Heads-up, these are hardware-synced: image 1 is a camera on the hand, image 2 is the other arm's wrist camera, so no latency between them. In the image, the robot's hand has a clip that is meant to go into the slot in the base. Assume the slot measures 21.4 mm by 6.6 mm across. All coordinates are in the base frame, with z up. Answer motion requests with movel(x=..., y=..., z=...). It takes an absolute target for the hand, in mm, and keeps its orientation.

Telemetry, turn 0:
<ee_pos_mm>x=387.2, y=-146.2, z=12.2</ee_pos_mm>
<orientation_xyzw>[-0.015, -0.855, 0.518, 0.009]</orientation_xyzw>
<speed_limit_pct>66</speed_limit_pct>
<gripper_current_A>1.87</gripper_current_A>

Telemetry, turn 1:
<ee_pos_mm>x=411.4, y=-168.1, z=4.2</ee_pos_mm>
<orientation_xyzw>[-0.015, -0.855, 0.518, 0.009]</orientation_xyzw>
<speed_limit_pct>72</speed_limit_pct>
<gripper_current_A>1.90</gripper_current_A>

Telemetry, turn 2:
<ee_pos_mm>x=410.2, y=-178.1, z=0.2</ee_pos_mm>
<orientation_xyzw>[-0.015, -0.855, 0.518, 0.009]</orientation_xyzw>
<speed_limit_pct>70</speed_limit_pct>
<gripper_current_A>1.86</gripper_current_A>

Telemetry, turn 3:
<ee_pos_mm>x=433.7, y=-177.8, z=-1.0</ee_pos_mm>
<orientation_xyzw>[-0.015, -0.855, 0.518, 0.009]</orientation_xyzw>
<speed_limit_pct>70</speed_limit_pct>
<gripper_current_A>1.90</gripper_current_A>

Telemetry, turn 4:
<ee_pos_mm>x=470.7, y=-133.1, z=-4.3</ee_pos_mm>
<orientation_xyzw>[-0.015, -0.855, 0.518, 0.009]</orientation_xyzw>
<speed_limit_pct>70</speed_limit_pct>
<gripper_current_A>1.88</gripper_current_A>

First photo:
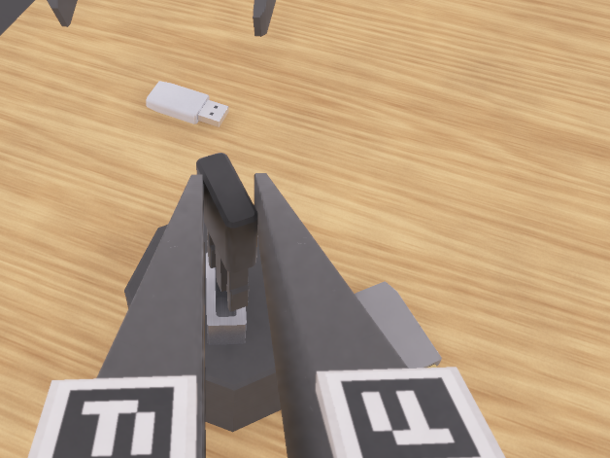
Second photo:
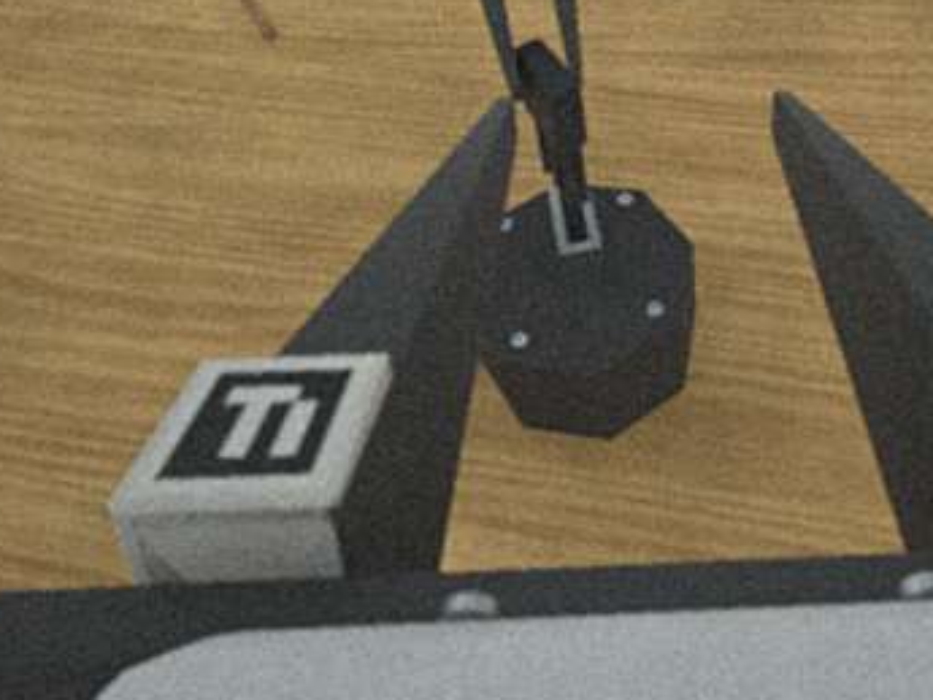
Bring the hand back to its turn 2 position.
movel(x=410.2, y=-178.1, z=0.2)
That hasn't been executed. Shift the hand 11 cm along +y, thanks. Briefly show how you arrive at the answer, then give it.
Now at x=470.7, y=-133.1, z=-4.3
Move by x=0.0, y=110.0, z=0.0
x: 470.7 + 0.0 = 470.7
y: -133.1 + 110.0 = -23.1
z: -4.3 + 0.0 = -4.3
Final answer: movel(x=470.7, y=-23.1, z=-4.3)
